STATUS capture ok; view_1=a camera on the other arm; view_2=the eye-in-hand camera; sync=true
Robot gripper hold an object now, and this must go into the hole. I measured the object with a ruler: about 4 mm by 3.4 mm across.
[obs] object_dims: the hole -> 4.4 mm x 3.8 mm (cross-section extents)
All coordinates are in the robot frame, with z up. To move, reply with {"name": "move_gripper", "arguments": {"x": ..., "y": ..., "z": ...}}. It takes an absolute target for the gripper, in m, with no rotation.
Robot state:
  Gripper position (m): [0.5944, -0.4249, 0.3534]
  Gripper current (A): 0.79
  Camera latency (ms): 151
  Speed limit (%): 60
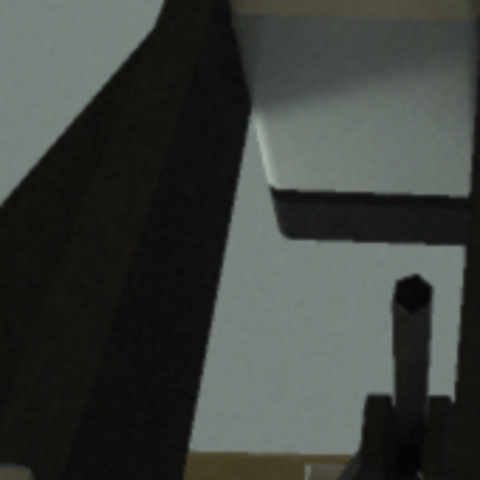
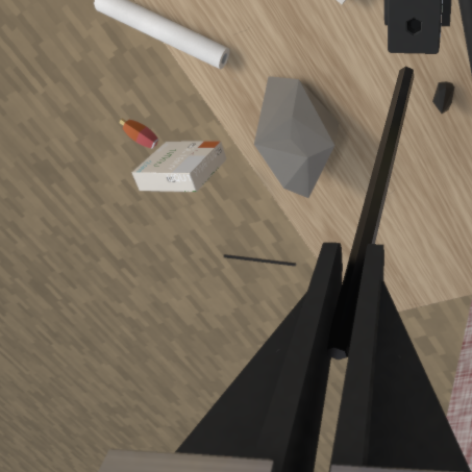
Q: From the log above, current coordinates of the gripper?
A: [0.5944, -0.4249, 0.3534]
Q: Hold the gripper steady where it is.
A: {"name": "move_gripper", "arguments": {"x": 0.5944, "y": -0.4249, "z": 0.3534}}
